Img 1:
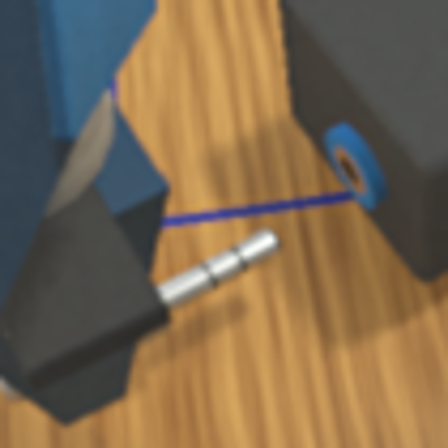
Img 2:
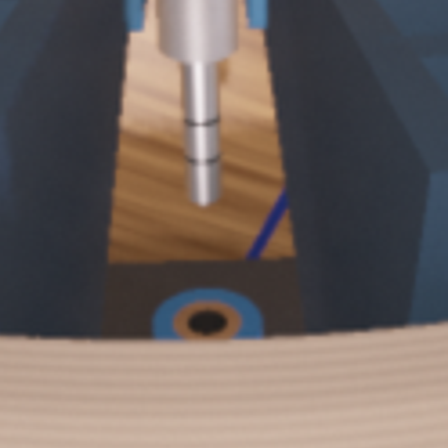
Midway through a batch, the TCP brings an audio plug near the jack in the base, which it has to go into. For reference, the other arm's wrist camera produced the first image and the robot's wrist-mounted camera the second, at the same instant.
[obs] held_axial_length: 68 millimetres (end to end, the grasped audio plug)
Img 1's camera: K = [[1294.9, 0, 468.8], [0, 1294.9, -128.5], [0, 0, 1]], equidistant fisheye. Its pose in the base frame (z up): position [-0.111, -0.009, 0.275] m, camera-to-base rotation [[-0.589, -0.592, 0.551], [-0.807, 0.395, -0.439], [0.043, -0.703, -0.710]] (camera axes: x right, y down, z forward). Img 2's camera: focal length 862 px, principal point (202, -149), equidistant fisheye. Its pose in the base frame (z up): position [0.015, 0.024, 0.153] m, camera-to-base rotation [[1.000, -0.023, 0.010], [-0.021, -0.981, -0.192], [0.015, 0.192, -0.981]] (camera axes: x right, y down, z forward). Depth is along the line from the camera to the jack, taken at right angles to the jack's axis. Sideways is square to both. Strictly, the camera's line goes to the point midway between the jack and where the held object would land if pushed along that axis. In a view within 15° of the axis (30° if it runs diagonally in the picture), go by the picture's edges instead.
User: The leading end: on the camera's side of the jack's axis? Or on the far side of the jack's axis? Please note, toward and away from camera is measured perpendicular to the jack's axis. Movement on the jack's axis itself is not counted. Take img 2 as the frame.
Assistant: Far side
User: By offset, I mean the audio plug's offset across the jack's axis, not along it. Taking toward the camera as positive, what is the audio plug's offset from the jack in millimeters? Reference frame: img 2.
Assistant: -12 mm
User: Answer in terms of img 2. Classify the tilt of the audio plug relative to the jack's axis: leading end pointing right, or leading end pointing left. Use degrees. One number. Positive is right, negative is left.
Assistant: +1
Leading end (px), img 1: (276, 239)
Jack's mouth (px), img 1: (349, 170)
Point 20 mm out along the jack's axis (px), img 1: (269, 214)
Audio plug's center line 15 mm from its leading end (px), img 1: (216, 271)
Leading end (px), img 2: (204, 197)
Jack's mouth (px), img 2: (207, 322)
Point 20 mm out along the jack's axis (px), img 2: (205, 233)
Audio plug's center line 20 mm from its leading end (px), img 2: (200, 99)
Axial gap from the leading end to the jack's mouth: 20 mm
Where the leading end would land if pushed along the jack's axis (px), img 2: (206, 281)
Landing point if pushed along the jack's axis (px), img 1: (351, 197)
